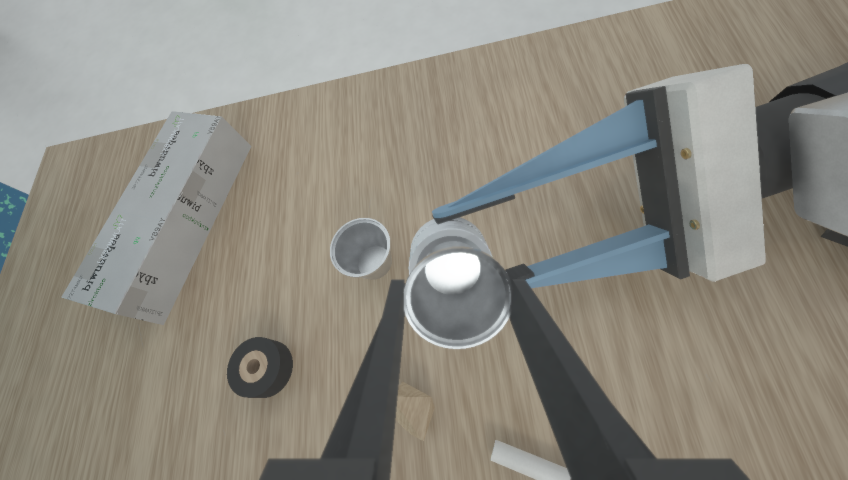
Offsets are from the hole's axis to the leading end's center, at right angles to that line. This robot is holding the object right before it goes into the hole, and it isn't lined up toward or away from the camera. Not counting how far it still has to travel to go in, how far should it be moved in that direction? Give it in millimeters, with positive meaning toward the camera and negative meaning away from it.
-2.9 mm
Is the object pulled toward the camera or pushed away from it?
pulled
